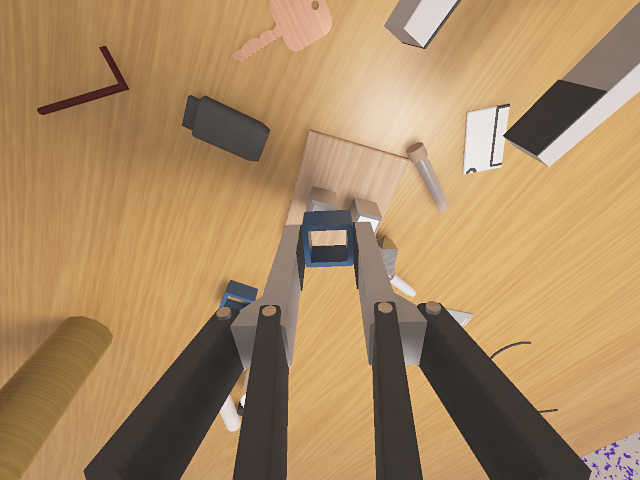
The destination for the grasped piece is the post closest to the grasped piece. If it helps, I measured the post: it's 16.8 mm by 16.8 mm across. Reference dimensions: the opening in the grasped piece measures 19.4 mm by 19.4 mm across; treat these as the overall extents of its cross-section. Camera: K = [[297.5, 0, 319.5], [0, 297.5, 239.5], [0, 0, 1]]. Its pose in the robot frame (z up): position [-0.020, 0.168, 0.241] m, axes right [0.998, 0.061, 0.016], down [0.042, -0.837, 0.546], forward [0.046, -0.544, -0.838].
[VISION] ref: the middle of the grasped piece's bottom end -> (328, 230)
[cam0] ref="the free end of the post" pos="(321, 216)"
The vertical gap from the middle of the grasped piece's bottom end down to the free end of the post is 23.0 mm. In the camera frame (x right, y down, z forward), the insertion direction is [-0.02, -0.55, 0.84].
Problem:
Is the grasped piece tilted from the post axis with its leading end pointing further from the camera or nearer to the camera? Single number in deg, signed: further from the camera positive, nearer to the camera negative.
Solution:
1

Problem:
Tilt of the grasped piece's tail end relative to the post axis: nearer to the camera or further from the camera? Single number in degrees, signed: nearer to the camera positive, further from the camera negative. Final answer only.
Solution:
1

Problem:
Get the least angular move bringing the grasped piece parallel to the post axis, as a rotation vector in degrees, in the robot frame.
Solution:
[1, 2, 0]

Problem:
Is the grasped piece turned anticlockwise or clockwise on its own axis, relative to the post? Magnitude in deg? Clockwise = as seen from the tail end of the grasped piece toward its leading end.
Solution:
Anticlockwise, 20°

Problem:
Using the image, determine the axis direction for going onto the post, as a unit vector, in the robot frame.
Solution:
[0.00, 0.00, -1.00]

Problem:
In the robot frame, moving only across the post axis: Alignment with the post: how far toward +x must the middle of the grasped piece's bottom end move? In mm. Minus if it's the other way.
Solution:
-3.1

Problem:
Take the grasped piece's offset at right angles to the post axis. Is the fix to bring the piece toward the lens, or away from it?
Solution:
Away from the lens, 2.9 mm.

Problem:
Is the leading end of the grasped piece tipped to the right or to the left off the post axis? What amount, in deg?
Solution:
Right, 2°

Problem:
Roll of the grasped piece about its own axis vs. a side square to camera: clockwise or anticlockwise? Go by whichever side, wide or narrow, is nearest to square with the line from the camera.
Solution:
Anticlockwise

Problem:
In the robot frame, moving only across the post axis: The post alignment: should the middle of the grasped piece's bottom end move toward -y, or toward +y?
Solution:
-y
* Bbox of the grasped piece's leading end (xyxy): [303, 209, 351, 250]
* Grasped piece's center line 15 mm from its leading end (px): (328, 245)
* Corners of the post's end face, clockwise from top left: (314, 204), (334, 209), (328, 227), (308, 222)
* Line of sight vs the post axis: 29°
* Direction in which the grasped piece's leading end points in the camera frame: [0.02, -0.54, 0.84]
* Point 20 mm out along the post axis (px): (322, 232)
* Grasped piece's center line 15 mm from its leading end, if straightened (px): (329, 246)
